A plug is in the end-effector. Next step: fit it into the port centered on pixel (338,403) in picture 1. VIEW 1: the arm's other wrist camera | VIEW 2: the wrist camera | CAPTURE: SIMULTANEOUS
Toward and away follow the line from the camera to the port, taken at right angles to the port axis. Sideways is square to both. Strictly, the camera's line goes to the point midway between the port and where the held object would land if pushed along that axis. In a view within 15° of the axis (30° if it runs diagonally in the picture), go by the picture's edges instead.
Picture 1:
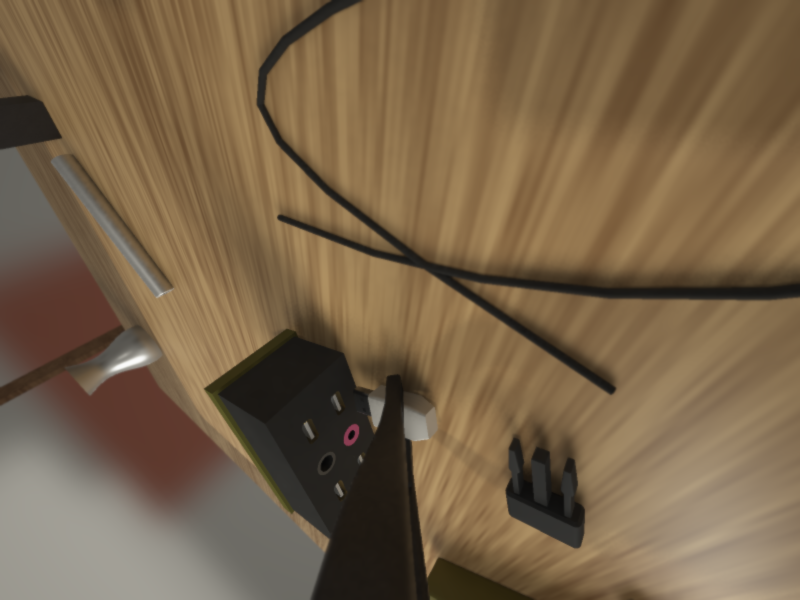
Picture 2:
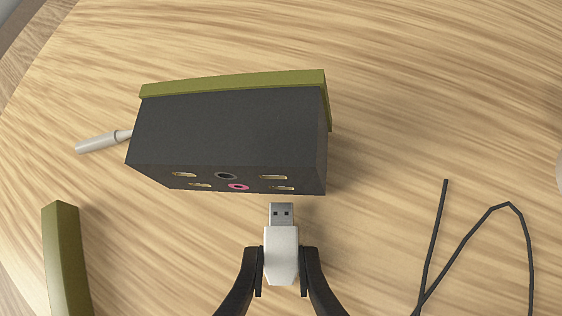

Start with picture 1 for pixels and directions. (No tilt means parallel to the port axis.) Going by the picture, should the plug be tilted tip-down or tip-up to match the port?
tip-up
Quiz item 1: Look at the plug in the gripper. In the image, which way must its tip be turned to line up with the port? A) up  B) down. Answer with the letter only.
A
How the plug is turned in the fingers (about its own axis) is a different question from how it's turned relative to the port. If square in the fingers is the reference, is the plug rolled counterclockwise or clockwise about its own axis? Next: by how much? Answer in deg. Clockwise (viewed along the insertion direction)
0 degrees
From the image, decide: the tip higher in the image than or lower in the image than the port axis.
Higher
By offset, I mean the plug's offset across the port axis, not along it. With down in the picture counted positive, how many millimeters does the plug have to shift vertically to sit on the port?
4.9 mm
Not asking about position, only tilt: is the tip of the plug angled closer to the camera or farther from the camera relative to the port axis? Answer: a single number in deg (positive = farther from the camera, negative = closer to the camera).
4
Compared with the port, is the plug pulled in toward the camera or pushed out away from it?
Pushed out
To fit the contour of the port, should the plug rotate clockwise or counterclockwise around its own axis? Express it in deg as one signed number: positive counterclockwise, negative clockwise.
13
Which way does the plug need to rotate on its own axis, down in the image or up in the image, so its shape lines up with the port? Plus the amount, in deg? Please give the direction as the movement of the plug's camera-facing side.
Down, 13 degrees
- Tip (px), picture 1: (358, 398)
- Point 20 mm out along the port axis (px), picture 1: (374, 420)
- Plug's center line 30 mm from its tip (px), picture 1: (416, 417)
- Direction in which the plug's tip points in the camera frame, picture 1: [-0.78, -0.07, 0.62]
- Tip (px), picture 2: (280, 203)
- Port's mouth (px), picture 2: (281, 188)
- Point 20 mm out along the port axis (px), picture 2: (277, 233)
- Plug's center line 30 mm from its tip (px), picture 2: (280, 270)
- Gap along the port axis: 5.4 mm
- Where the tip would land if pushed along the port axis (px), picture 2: (282, 191)
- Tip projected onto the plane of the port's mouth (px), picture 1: (349, 394)
